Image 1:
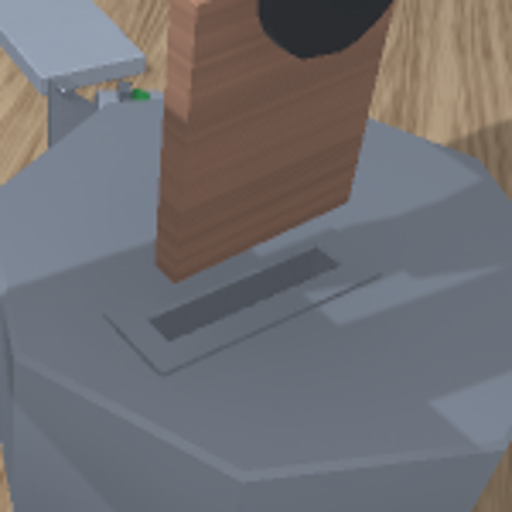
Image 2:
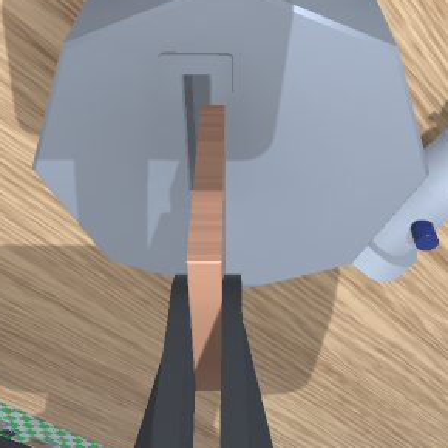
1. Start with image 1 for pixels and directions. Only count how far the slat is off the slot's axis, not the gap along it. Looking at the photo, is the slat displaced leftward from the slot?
Yes

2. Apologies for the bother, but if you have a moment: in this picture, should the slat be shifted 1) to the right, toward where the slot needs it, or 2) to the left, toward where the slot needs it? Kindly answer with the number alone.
1

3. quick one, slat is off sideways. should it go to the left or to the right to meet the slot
to the right

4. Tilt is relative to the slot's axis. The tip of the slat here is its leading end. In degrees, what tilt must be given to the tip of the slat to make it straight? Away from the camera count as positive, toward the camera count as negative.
-2°

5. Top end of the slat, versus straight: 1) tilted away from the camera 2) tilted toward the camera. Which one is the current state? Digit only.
2

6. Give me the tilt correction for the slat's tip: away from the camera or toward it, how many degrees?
Toward the camera, 2°

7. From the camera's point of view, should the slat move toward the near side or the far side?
Toward the near side.

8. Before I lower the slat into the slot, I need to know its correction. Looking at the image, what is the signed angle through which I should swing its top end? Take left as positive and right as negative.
-3°

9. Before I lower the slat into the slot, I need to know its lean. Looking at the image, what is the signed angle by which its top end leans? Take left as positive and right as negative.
3°

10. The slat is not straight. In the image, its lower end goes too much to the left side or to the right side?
right
